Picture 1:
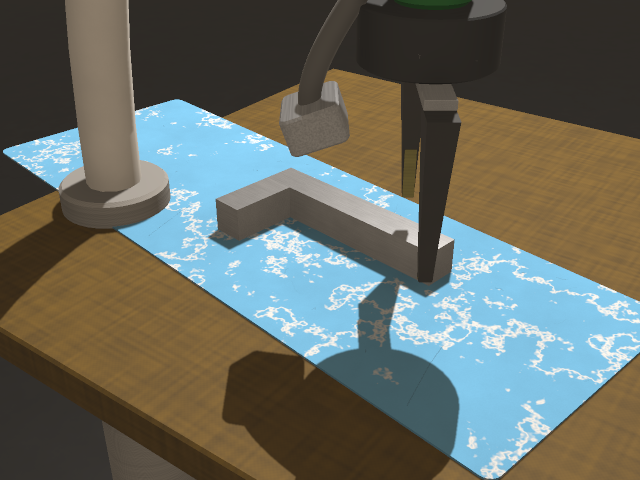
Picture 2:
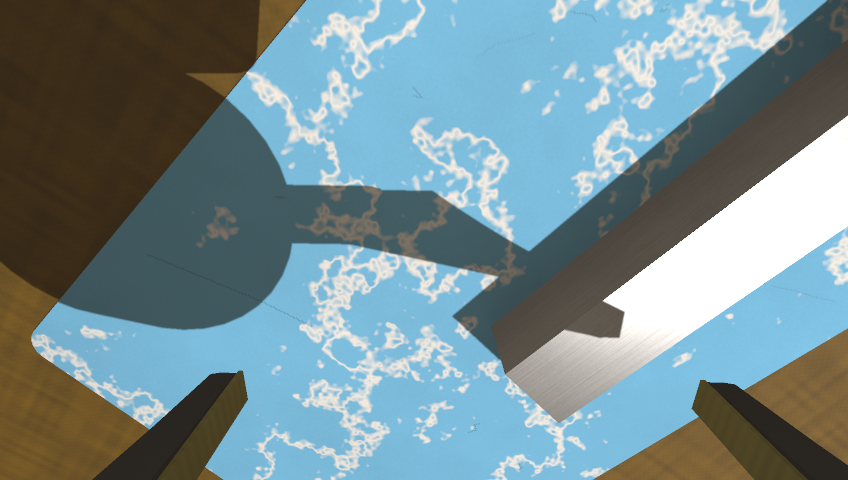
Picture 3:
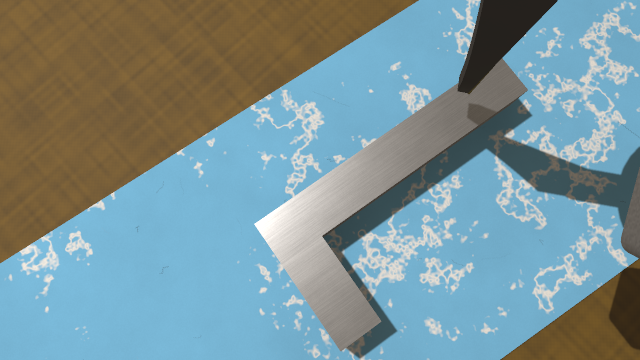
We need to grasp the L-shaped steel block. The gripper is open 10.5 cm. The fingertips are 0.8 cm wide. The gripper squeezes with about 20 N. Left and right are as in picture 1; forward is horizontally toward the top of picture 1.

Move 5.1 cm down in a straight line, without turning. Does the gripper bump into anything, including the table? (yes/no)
yes
